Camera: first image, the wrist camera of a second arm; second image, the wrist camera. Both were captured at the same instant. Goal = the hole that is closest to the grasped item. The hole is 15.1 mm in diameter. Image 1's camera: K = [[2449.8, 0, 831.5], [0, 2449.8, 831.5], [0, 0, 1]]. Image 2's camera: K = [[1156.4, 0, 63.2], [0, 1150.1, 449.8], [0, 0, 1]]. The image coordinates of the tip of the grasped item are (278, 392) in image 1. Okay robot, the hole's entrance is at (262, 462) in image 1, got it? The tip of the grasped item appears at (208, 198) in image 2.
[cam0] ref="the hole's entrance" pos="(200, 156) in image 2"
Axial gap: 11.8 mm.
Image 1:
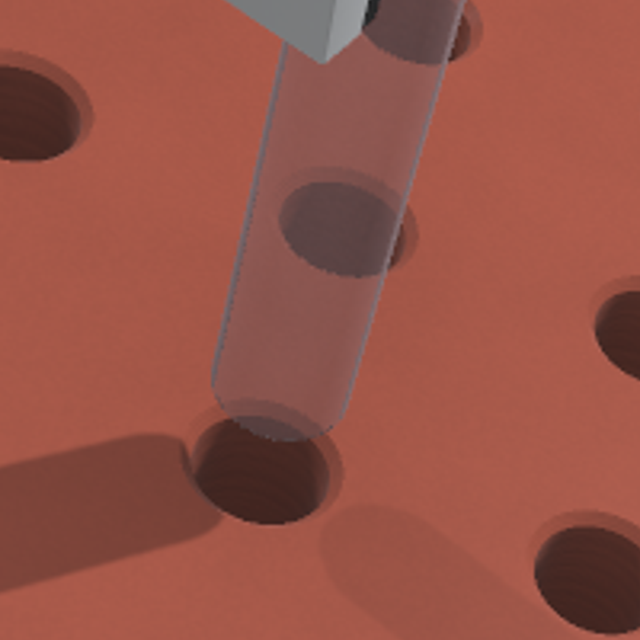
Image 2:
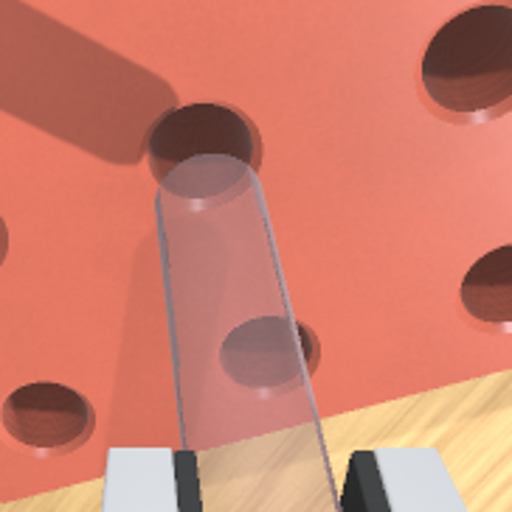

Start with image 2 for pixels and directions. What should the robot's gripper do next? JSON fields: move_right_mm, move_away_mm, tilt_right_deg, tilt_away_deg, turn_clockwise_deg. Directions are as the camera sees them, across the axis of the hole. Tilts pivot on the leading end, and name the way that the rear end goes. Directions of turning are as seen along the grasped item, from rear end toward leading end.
{"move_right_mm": -0.1, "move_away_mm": 0.2, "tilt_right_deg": 0, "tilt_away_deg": 0, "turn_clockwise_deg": 0}
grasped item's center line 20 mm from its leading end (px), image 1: (311, 263)
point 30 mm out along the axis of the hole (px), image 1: (310, 277)
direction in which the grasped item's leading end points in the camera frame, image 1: [-0.34, 0.50, 0.80]
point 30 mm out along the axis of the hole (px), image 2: (221, 276)
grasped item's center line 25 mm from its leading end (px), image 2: (227, 306)
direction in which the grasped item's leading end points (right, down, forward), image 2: [0.00, -0.68, 0.73]
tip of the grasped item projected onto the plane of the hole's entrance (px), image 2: (200, 155)
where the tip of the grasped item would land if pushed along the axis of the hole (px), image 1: (261, 461)
